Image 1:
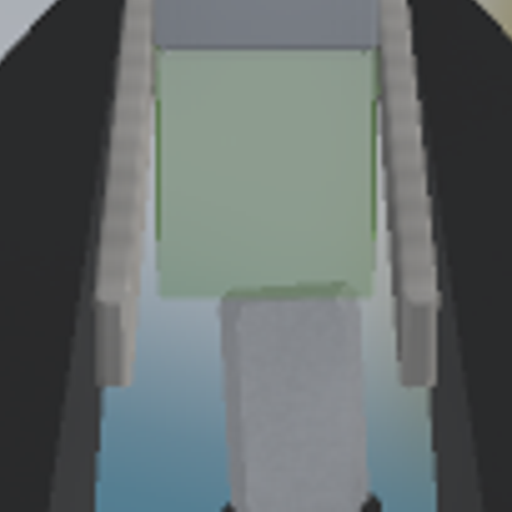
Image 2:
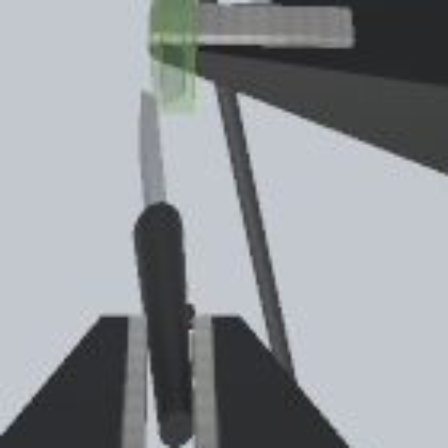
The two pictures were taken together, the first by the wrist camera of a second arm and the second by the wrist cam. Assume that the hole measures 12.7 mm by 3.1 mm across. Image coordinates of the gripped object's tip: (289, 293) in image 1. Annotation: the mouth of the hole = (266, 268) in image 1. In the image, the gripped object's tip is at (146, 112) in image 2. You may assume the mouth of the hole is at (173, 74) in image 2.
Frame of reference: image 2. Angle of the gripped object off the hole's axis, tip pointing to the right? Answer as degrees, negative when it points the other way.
-5

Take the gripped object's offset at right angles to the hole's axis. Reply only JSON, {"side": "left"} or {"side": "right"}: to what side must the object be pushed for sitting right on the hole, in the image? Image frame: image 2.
{"side": "right"}

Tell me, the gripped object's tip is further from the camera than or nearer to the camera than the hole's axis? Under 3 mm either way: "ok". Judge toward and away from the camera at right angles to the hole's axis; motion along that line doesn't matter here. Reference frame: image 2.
ok

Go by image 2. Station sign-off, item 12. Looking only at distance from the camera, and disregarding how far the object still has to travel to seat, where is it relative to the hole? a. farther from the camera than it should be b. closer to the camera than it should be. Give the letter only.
a

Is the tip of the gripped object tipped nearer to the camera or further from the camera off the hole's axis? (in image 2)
Nearer

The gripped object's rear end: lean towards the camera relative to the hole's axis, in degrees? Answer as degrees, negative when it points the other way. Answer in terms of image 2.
-3
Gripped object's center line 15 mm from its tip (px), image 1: (298, 468)
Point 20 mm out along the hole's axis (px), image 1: (266, 489)
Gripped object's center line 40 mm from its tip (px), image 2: (174, 400)
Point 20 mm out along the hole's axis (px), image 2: (173, 192)
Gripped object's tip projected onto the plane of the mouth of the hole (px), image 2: (147, 83)
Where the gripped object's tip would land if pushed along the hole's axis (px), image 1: (289, 233)
